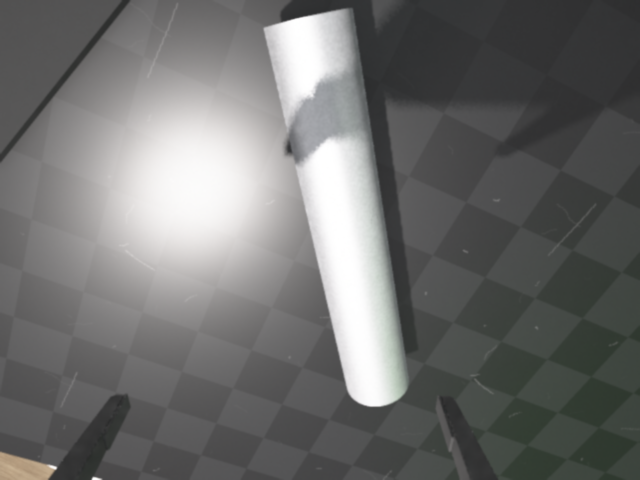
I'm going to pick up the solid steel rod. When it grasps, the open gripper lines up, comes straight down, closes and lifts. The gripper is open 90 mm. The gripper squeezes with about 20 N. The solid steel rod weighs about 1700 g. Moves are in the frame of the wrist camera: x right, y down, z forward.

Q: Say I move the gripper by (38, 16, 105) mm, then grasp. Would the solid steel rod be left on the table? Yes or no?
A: Yes
